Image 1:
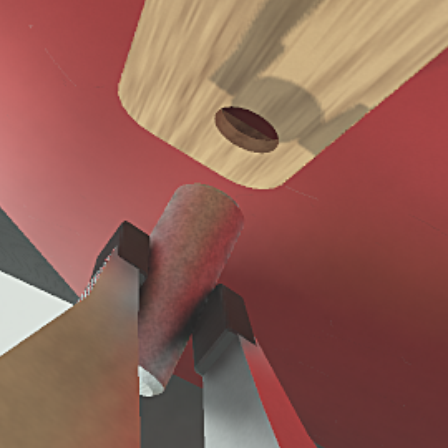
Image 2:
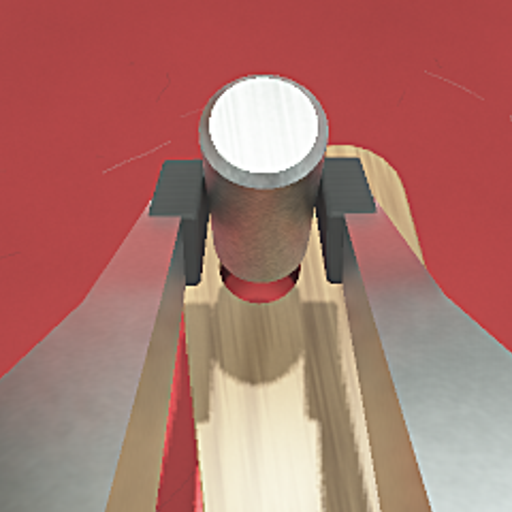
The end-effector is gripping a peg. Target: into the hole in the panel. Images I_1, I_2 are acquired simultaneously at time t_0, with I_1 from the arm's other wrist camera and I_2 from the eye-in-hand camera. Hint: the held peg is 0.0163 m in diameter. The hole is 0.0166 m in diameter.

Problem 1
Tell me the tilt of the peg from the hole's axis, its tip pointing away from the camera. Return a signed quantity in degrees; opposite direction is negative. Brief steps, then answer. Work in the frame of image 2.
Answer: If it were straight, the peg would be seen about 26° from end-on
It's seen about 20° from end-on
Its tail end leans 26 - 20 = 6° toward the camera, so its tip points away from the camera
So: 6

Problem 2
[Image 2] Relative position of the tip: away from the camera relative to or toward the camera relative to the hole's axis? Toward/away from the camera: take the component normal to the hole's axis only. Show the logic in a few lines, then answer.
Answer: Image 2: tip at (260, 240), hole at (259, 265)
Image 1: tip at (211, 204), hole at (246, 130)
Let g be the gap along the axis, d the offset away from image 2's camera, and s the offset to the right in image 2
s ≈ 0.3 mm
In image 2 it looks 4.3 mm out along the axis: 0.41 g + 0.91 d = 4.3
In image 1 it looks 17.1 mm out along the axis: 0.85 g + 0.52 d - 0.12 s = 17.1
Solving: g = 23.8 mm, d = -6.0 mm
So: Toward

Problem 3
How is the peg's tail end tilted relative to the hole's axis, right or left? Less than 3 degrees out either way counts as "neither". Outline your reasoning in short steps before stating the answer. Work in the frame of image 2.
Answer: Tip at (260, 240)
30 mm back along its center line: (262, 163)
If it were straight, that would be at (258, 143)
The difference has a component of 3.6 px right
At about 7.26 px/mm, that's 3.6 / 7.26 = 0.5 mm
Its tail end leans asin(0.5 / 30) = 1° that way, so its tip points left
So: neither

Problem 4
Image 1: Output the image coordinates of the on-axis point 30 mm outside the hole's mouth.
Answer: (189, 233)

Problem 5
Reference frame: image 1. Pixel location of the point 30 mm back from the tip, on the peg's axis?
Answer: (148, 324)

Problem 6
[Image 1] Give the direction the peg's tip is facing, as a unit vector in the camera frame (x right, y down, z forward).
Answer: [0.45, -0.76, 0.47]

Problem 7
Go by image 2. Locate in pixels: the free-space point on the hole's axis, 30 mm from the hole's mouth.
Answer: (257, 191)

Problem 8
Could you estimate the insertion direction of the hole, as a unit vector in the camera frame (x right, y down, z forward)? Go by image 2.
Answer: [0.02, 0.50, 0.87]

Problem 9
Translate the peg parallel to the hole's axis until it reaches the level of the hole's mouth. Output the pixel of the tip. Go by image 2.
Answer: (262, 293)

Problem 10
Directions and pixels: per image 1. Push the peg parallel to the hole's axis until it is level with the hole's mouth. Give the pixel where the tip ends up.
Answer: (257, 120)

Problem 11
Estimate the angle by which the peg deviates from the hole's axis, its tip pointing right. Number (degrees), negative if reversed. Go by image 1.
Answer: 0
